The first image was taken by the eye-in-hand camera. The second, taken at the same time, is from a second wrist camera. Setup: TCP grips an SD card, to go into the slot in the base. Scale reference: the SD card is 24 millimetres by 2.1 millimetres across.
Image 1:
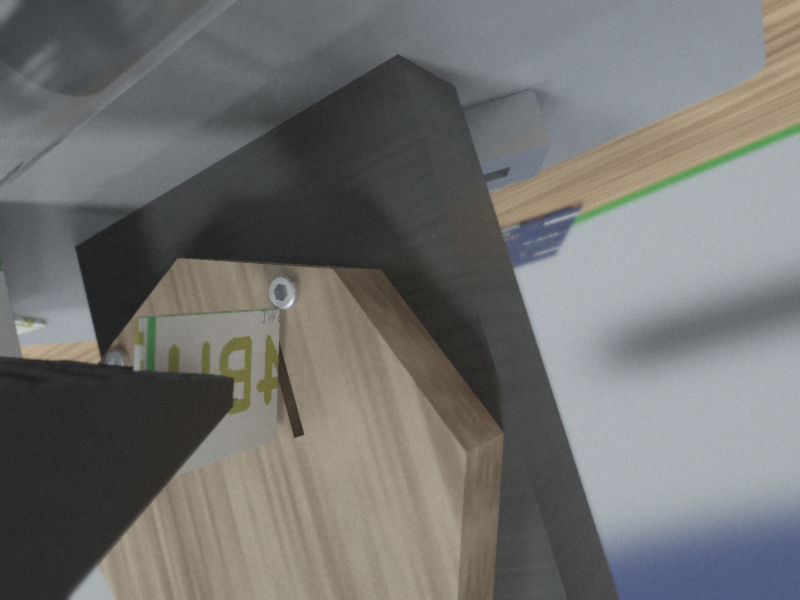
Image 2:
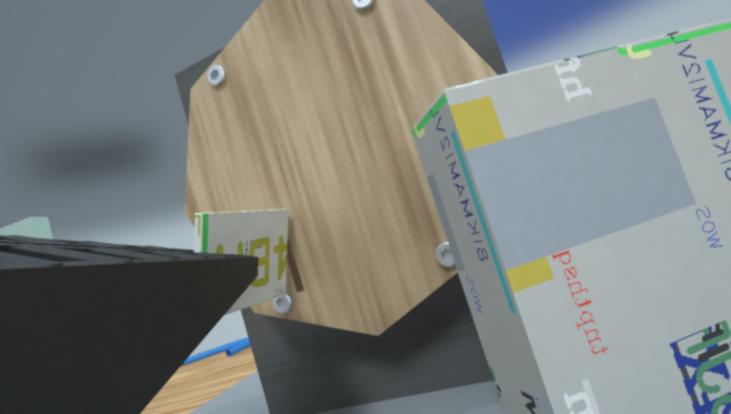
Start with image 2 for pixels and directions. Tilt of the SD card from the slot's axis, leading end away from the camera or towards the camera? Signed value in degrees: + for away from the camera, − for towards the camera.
-5
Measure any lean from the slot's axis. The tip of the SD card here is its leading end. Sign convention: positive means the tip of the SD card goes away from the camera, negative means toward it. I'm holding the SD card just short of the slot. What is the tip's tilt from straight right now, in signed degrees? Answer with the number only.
-5
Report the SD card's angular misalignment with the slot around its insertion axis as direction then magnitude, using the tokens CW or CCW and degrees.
CW 21
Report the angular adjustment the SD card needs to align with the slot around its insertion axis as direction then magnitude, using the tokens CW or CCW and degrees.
CCW 21
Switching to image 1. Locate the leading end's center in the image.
(273, 374)
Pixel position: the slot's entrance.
(282, 372)
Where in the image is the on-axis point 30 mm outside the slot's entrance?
(148, 397)
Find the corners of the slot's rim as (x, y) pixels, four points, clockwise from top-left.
(260, 311), (270, 307), (304, 435), (294, 438)
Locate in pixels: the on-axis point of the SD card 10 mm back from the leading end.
(238, 381)
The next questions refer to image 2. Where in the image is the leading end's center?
(284, 251)
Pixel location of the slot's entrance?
(288, 250)
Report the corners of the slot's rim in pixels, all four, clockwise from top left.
(273, 211), (280, 209), (304, 290), (296, 292)
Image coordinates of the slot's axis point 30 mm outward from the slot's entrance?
(220, 265)
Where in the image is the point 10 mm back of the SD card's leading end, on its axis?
(261, 255)
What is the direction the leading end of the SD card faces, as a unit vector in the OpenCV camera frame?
[0.42, -0.02, 0.91]
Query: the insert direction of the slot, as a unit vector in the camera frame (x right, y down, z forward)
[0.34, -0.02, 0.94]
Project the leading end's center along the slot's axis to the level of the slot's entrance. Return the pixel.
(288, 250)
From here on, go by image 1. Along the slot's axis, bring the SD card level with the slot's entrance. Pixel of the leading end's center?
(282, 372)
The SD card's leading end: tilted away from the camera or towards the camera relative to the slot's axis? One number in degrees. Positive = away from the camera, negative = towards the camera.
+5
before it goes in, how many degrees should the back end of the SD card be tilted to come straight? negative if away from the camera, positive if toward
-5°
